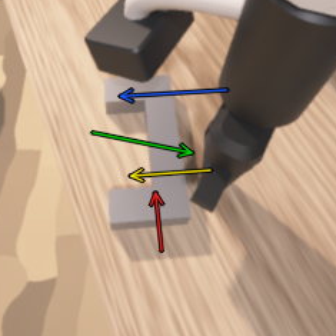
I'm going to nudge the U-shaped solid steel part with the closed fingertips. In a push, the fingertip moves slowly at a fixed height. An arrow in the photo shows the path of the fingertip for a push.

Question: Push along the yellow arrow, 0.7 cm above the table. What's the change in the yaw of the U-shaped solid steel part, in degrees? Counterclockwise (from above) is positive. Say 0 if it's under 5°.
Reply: -36

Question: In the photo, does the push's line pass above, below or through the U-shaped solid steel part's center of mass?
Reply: Below it

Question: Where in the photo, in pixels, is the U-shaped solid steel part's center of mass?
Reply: [150, 145]

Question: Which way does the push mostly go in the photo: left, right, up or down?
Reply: left

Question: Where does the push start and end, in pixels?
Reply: From [210, 170] to [131, 176]
